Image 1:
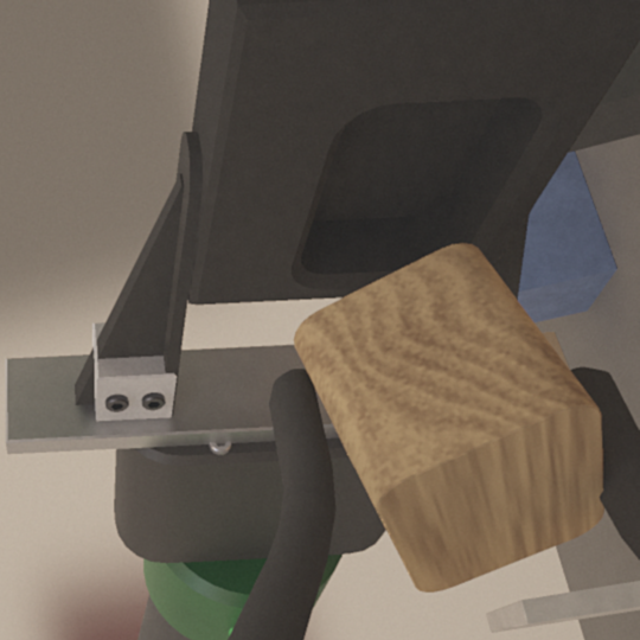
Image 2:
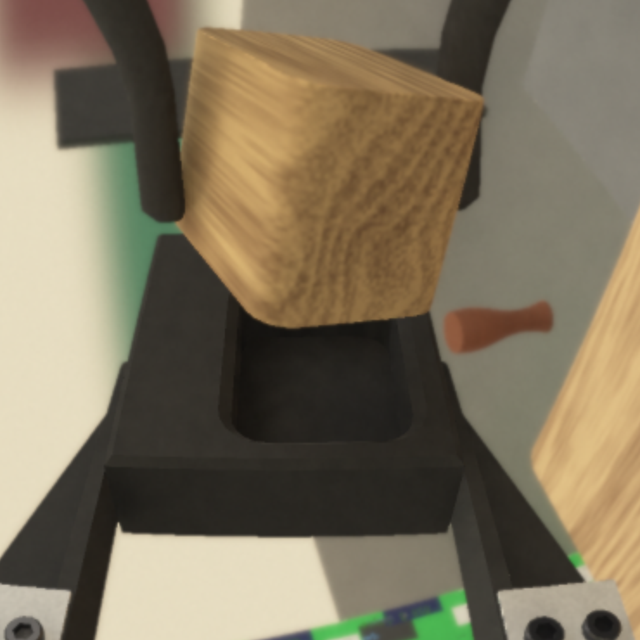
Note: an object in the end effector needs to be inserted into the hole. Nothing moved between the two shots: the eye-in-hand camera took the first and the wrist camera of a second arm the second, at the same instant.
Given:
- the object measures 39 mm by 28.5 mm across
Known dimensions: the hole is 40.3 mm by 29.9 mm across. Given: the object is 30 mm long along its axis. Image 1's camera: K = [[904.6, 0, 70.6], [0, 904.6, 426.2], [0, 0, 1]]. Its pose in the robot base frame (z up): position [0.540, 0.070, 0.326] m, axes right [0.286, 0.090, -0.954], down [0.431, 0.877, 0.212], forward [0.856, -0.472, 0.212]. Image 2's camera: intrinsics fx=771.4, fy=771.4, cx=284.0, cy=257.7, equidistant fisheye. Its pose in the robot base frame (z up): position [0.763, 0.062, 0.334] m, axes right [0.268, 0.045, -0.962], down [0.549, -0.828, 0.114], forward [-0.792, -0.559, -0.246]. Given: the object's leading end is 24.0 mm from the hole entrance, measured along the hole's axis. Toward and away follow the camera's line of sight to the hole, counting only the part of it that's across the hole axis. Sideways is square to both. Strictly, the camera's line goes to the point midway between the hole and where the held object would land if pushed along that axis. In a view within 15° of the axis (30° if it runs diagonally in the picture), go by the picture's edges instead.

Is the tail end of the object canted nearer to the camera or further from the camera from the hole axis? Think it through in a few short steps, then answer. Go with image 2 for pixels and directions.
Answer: If it were straight, the object would be seen about 55° from end-on
It's seen about 67° from end-on
Its tail end leans 67 - 55 = 12° further from the camera, so its leading end points nearer to the camera
Final answer: further
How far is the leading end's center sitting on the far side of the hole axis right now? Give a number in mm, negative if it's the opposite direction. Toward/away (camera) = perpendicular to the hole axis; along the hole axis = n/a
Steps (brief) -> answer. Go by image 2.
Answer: Image 2: leading end at (294,258), hole at (319,348)
Image 1: leading end at (402,354), hole at (412,206)
Let g be the gap along the axis, d the offset away from image 2's camera, and s the offset to the right in image 2
s ≈ -4.4 mm
In image 2 it looks 13.3 mm out along the axis: 0.75 g + 0.66 d + 0.01 s = 13.3
In image 1 it looks 21.5 mm out along the axis: 0.8 g - 0.53 d + 0.29 s = 21.5
Solving: g = 23.9 mm, d = -6.9 mm
Final answer: -6.9
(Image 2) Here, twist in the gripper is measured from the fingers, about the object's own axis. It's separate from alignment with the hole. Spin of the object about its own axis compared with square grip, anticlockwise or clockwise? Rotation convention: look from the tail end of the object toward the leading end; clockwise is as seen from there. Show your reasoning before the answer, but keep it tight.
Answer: Across its leading end, its midline runs from (205,262) to (373,254)
Square in the fingers, that would run from (200,243) to (387,272)
So it's rolled about 27° anticlockwise
Final answer: anticlockwise
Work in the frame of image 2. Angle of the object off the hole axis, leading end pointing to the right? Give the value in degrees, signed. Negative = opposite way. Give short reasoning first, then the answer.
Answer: Leading end at (294,258)
30 mm back along its center line: (331,60)
If it were straight, that would be at (296,68)
The difference has a component of 35.3 px to the right
At about 7.48 px/mm, that's 35.3 / 7.48 = 4.7 mm
Its tail end leans asin(4.7 / 30) = 9° that way, so its leading end points to the left
Final answer: -9
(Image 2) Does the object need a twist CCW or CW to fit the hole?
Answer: It needs a 25° twist CW.
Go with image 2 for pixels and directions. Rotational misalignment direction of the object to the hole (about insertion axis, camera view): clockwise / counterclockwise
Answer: counterclockwise
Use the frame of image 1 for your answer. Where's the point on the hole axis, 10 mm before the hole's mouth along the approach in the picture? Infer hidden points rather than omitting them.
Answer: (426,254)
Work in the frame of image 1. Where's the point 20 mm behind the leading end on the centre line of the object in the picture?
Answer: (462,452)
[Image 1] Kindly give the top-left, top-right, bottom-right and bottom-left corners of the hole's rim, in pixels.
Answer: (353,115), (560,105), (459,276), (296,284)
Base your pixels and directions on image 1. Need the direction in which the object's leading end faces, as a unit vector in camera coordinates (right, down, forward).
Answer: [-0.21, -0.76, 0.61]
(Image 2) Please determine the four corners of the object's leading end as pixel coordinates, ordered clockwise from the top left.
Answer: (163,210), (316,208), (445,313), (262,331)
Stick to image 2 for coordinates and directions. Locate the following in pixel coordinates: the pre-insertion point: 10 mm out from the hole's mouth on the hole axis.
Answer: (321,304)
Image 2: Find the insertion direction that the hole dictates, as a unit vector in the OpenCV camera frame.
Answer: [0.00, 0.82, 0.57]
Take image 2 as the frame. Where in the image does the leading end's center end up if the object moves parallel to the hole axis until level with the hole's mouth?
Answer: (293,375)
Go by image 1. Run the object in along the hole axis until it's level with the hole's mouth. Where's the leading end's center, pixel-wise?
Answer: (372,234)
